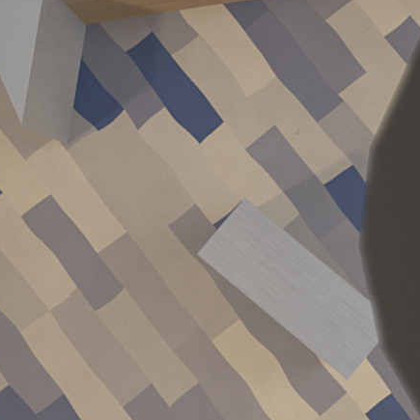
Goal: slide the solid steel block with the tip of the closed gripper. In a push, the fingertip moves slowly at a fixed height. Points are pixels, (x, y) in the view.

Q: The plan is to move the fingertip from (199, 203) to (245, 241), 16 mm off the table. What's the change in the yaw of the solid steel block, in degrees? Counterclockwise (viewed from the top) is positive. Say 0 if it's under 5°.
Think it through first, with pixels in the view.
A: In the view, it goes mostly right.
The center of mass is at (297, 285).
The push's line passes through the center of mass.
Pushing right, through the center of mass, slides it with almost no turn.
Answer: 0
